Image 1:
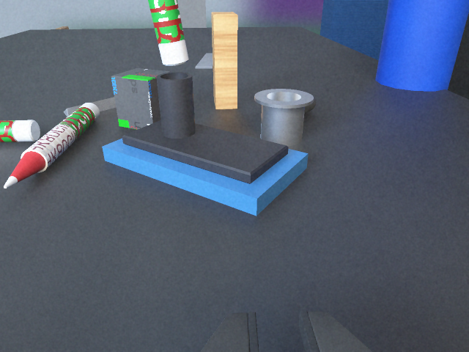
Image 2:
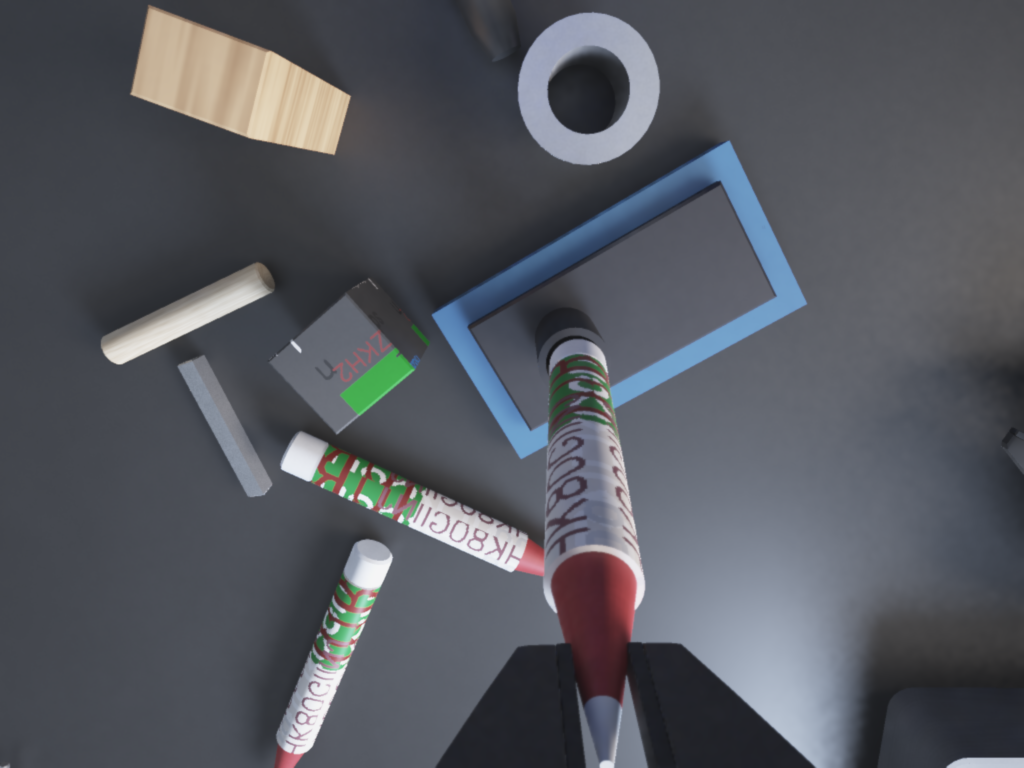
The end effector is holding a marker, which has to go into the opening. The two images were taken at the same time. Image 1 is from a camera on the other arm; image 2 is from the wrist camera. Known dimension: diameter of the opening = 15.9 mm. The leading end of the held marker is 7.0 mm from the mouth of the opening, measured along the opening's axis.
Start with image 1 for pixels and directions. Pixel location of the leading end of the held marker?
(176, 63)
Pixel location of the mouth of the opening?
(174, 76)
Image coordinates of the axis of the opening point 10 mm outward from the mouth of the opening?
(172, 57)
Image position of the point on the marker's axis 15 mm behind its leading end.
(170, 34)
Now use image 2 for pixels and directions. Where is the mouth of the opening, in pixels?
(574, 363)
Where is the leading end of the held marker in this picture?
(577, 364)
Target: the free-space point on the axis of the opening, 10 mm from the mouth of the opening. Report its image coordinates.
(577, 372)
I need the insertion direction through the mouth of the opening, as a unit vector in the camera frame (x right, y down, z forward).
[0.00, -0.26, 0.97]
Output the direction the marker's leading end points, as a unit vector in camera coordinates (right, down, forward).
[0.06, -0.38, 0.92]
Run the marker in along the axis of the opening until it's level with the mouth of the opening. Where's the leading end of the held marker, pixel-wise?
(575, 358)
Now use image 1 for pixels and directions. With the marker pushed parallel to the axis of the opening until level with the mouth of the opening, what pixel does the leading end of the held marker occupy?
(177, 75)
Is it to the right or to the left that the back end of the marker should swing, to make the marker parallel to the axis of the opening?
Right
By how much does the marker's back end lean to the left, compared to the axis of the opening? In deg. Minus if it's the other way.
+8
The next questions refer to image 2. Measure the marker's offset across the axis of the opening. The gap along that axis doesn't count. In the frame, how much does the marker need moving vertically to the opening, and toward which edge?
1.6 mm, toward the bottom edge
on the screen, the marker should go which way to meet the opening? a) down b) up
a
